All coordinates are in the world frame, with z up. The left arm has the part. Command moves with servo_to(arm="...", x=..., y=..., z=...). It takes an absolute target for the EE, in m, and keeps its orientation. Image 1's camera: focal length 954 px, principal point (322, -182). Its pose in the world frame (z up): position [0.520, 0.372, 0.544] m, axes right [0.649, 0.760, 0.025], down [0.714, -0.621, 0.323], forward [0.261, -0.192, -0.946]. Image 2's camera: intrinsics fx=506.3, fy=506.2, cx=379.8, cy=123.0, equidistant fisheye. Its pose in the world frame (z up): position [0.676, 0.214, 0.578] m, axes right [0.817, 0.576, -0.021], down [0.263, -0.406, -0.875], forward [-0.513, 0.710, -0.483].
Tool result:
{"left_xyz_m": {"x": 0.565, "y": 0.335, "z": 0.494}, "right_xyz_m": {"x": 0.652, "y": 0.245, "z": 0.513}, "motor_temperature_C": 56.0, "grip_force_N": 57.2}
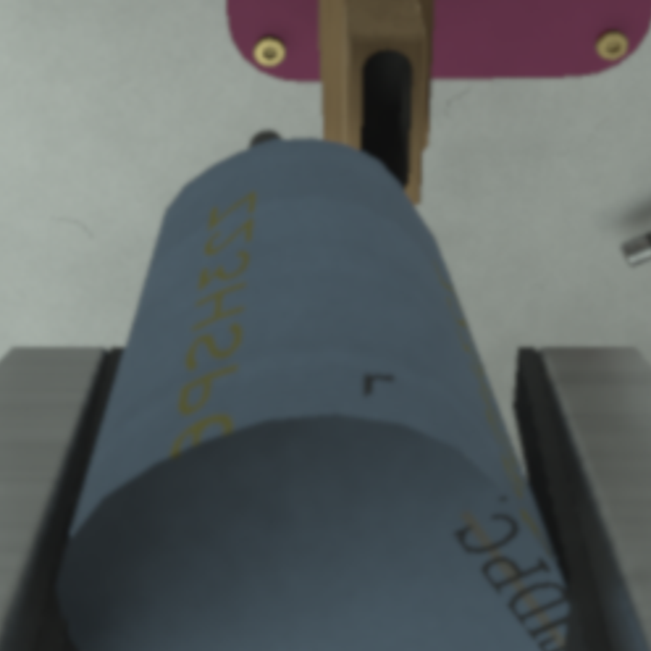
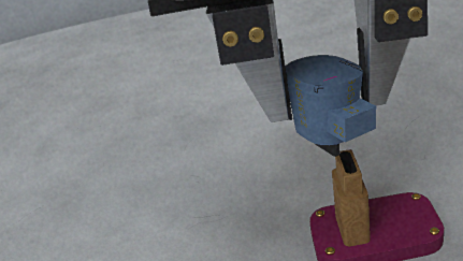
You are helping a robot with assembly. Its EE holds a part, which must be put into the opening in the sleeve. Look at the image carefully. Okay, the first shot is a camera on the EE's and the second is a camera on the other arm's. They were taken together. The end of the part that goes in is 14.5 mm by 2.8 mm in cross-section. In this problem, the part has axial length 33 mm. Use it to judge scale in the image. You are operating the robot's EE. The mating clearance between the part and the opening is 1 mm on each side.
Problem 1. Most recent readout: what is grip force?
57.2 N

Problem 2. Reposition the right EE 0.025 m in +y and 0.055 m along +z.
servo_to(arm="right", x=0.652, y=0.270, z=0.568)
